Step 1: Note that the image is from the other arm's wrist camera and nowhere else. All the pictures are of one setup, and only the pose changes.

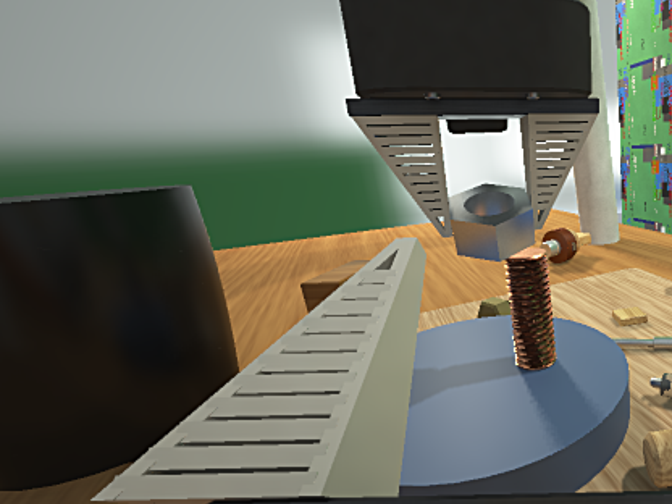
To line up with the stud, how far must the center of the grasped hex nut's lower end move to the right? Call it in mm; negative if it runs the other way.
13
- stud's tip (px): [525, 252]
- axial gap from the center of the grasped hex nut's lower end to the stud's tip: 8 mm

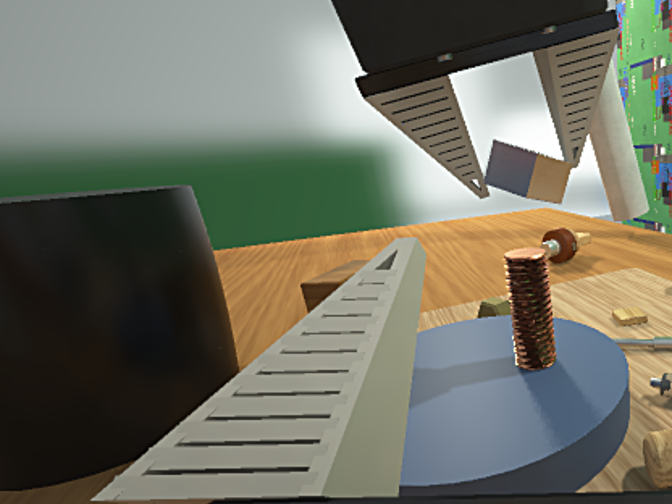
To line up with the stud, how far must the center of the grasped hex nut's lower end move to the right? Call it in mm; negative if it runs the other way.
-1
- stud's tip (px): [525, 252]
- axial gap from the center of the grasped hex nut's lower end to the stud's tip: 27 mm

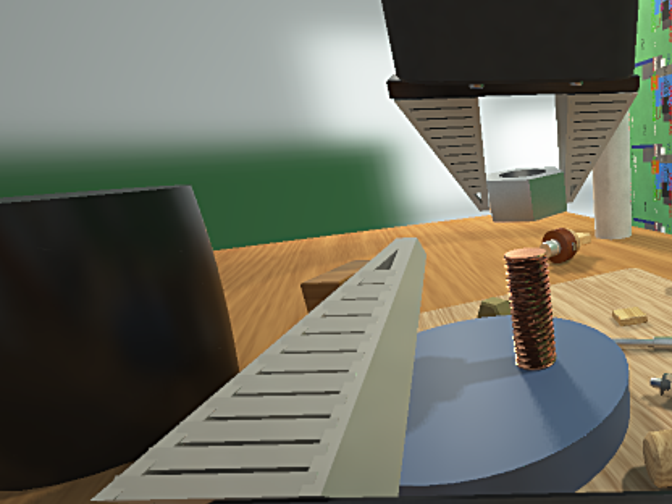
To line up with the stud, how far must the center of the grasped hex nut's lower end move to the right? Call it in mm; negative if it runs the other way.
-3
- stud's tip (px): [525, 252]
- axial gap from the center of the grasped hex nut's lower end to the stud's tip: 17 mm

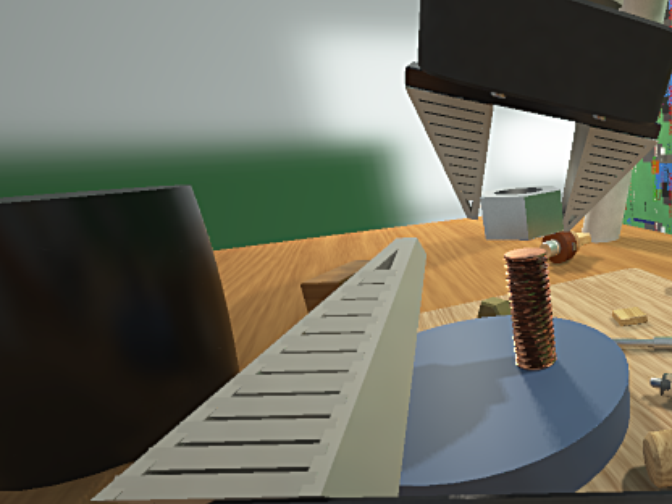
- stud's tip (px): [525, 252]
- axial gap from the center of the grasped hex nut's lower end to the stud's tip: 10 mm

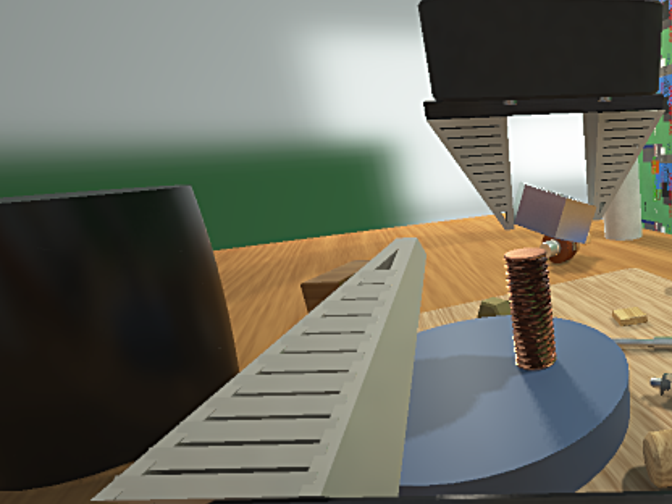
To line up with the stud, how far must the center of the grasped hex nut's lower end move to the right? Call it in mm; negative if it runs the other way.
-10
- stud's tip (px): [525, 252]
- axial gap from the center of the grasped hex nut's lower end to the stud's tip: 9 mm

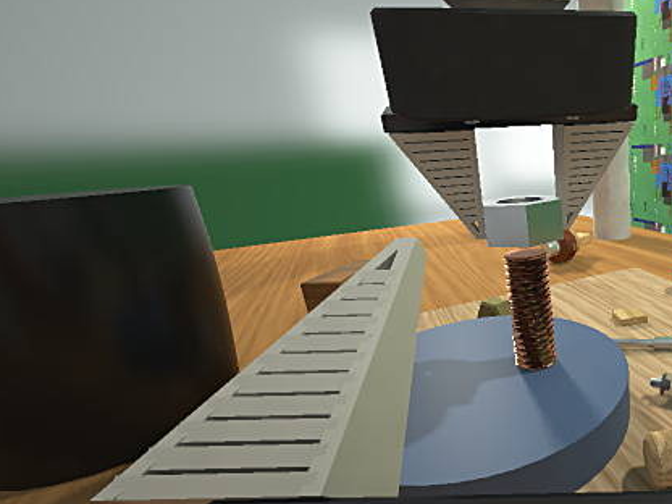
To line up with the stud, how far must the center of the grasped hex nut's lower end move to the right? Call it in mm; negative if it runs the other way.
0
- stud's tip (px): [525, 252]
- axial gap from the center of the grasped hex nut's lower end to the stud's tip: 6 mm

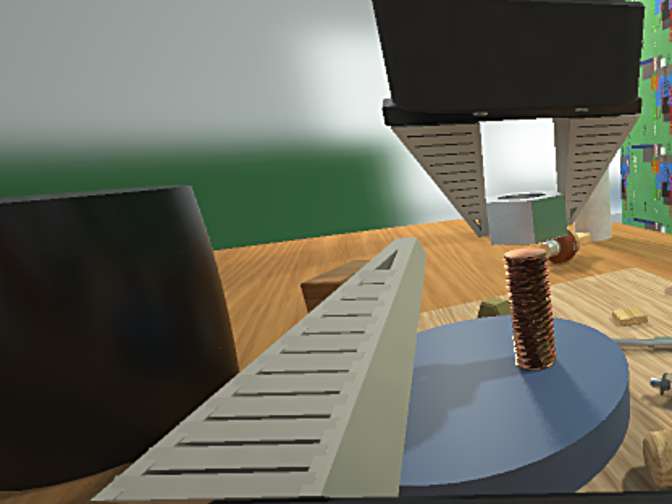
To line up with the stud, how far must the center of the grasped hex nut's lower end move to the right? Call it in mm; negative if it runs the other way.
-1
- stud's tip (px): [525, 252]
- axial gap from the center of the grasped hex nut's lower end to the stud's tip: 8 mm

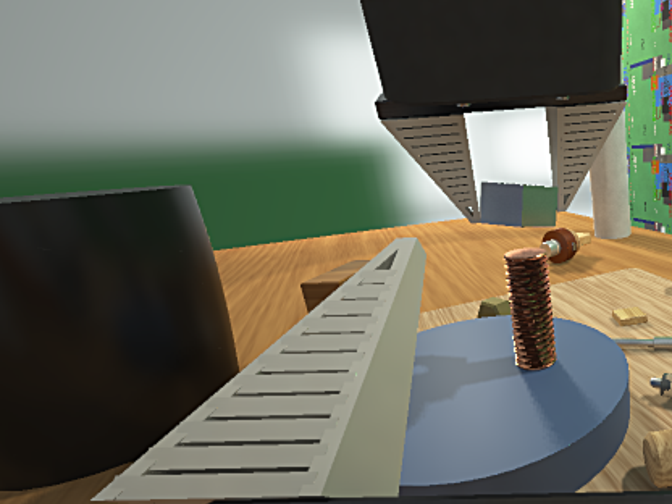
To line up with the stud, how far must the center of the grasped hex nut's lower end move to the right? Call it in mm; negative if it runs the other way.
2
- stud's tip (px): [525, 252]
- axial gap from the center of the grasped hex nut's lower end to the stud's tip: 13 mm
